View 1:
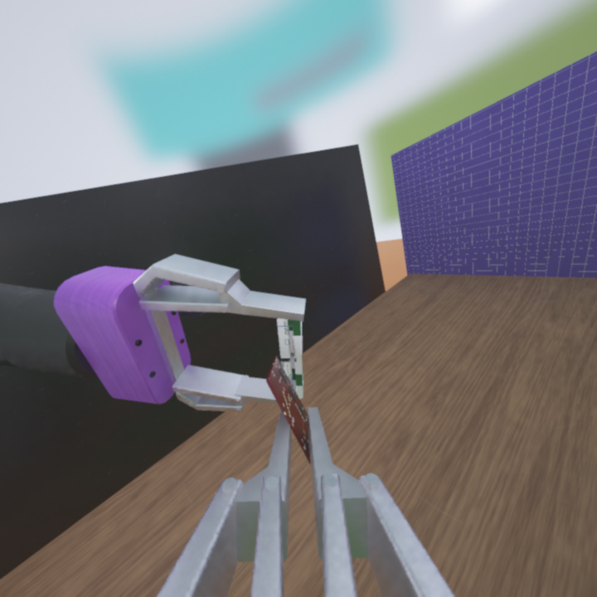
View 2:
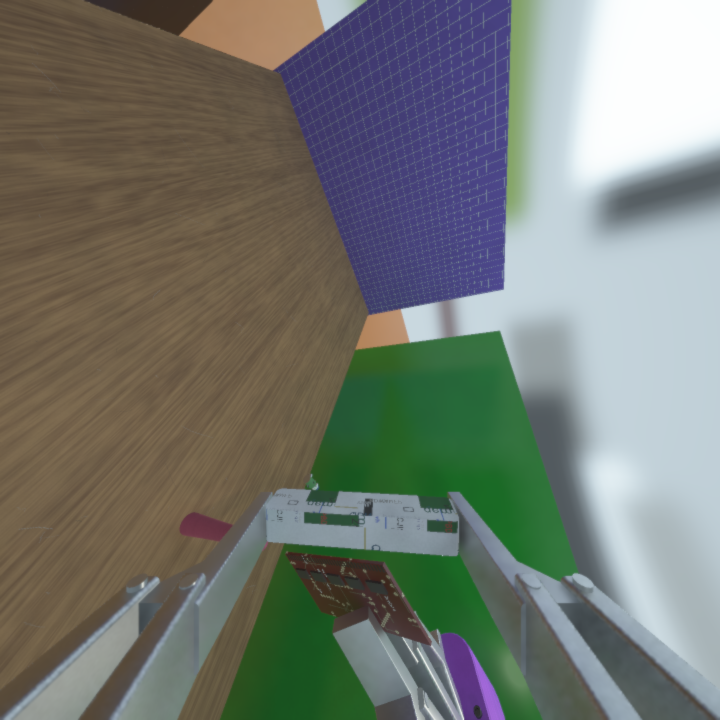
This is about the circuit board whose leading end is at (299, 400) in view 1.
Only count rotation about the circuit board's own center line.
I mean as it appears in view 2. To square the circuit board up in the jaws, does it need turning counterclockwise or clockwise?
counterclockwise

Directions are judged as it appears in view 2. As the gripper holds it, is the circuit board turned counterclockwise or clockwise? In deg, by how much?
26 deg clockwise

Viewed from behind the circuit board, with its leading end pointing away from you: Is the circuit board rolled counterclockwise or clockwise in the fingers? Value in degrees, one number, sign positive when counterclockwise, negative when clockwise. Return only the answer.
26

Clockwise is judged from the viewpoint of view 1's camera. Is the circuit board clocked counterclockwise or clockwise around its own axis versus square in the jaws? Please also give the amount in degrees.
26 deg counterclockwise
